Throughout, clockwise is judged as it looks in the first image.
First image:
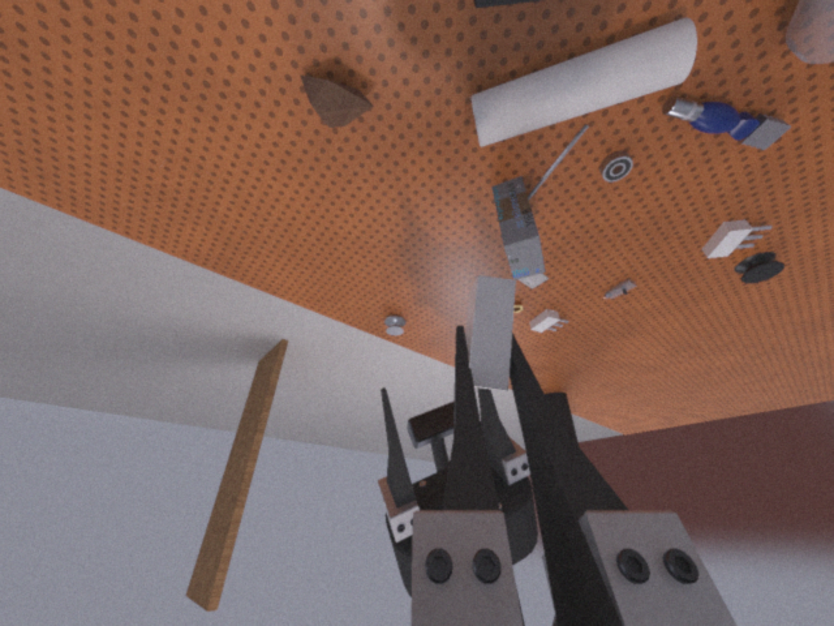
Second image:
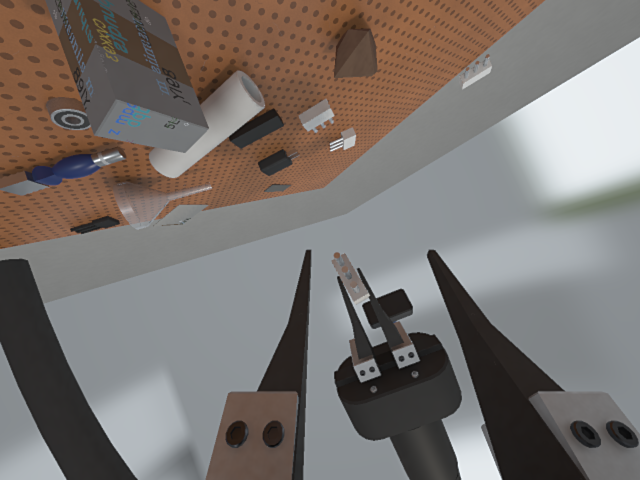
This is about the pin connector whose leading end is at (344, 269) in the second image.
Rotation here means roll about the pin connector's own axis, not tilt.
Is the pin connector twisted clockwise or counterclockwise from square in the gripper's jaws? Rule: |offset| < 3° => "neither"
clockwise
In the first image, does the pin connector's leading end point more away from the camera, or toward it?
away
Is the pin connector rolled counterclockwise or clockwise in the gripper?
clockwise
